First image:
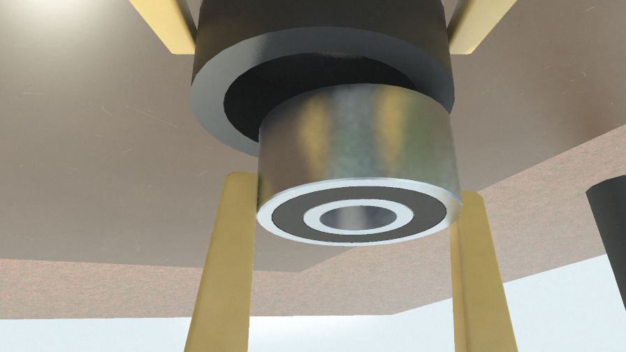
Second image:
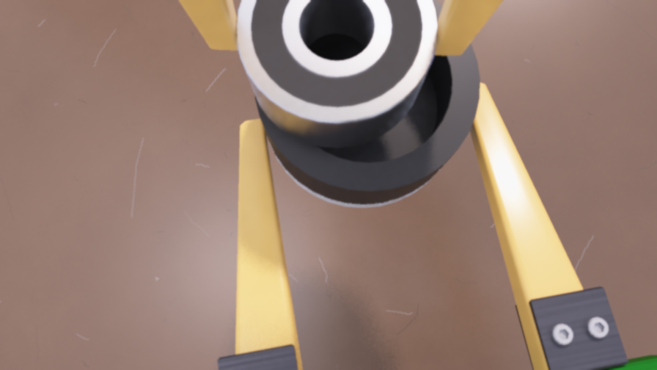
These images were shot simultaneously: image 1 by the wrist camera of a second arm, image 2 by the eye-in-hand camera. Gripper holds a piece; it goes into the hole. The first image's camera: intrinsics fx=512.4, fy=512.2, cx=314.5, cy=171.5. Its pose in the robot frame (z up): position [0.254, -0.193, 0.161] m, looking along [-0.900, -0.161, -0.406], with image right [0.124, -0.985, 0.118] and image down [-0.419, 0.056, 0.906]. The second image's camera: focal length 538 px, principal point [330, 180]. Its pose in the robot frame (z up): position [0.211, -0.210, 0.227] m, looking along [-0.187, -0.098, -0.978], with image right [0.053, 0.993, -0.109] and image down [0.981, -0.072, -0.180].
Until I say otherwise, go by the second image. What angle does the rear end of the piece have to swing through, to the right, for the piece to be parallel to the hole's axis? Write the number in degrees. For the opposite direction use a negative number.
0.5
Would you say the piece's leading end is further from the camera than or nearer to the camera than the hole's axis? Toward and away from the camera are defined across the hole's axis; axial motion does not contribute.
further
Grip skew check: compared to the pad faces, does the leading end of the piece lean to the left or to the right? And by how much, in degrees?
0.8° right
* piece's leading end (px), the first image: [354, 136]
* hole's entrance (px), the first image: [321, 112]
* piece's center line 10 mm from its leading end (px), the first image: [356, 180]
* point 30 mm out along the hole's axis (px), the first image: [322, 255]
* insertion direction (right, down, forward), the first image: [0.00, -0.91, 0.41]
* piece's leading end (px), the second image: [336, 63]
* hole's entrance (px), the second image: [367, 79]
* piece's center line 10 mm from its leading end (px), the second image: [336, 43]
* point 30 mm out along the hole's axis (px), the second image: [379, 14]
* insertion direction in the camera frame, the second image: [-0.01, 0.20, 0.98]
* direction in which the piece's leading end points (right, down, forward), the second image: [0.00, 0.20, 0.98]
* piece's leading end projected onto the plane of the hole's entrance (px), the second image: [335, 70]
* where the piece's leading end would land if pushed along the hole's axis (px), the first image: [353, 120]
